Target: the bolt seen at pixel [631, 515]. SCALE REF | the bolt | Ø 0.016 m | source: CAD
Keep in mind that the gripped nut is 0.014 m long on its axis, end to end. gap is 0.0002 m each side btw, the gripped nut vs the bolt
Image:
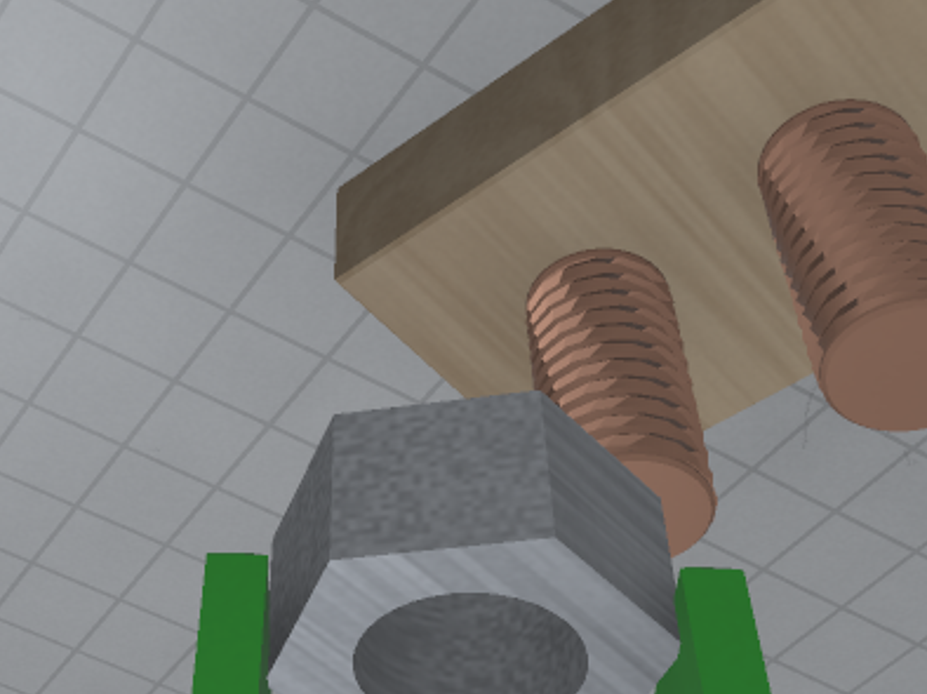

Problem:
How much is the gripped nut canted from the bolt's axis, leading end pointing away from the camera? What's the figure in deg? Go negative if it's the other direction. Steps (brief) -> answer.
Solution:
If it were straight, the gripped nut would be seen about 48° from end-on
It's seen about 50° from end-on
Its back end leans 50 - 48 = 2° away from the camera, so its leading end points towards the camera
Answer: -2
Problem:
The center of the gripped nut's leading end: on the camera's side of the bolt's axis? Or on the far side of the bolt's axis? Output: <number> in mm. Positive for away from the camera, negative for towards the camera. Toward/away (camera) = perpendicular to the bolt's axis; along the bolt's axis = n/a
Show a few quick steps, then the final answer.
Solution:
Leading end at (462, 515), bolt at (631, 515)
Gap along the axis ≈ 20.4 mm
Pushed straight on, it lands at (452, 337)
Its miss has a component of 192.7 px towards the camera
Scale that way ≈ 7.97 px/mm
Offset = 192.7 / 7.97 = 24.2 mm
Answer: -24.2
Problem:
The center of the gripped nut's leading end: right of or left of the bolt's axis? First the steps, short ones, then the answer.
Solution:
Leading end at (462, 515), bolt at (631, 515)
Gap along the axis ≈ 20.4 mm
Pushed straight on, it lands at (452, 337)
Its miss has a component of 157.9 px left
Scale that way ≈ 11.32 px/mm
Offset = 157.9 / 11.32 = 13.9 mm
Answer: Left
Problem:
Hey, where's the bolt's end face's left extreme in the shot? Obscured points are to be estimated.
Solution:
(553, 521)
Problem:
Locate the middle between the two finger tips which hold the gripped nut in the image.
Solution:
(465, 621)
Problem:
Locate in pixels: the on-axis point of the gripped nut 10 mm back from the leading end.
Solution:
(467, 623)
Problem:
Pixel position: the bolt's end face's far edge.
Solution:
(635, 566)
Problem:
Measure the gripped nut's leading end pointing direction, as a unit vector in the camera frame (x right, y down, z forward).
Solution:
[0.06, -0.64, 0.76]
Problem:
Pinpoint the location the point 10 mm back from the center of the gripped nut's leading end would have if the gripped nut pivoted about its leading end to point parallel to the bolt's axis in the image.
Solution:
(467, 620)
